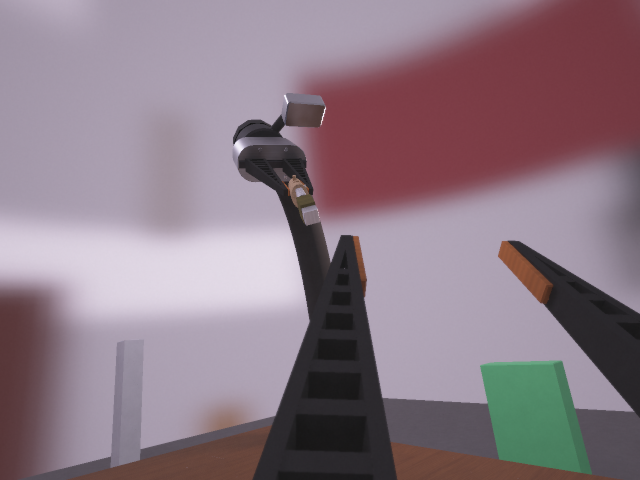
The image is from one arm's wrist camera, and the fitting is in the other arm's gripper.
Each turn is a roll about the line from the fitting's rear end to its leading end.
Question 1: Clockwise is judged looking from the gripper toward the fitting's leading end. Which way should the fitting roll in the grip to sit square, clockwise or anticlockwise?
anticlockwise
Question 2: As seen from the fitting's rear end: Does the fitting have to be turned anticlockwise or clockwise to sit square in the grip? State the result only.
anticlockwise
